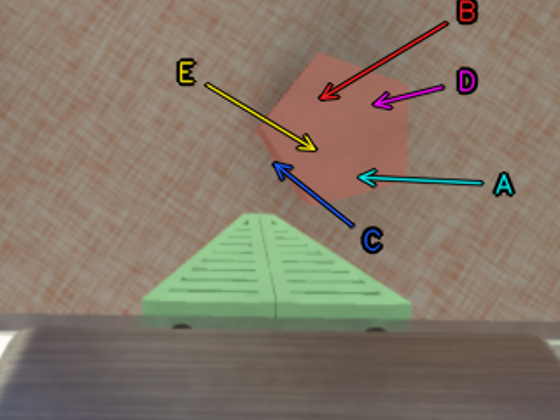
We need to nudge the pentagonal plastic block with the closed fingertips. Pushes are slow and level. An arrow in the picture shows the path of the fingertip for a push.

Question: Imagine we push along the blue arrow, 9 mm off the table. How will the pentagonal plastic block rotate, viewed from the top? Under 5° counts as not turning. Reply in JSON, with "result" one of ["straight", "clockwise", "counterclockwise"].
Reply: {"result": "clockwise"}
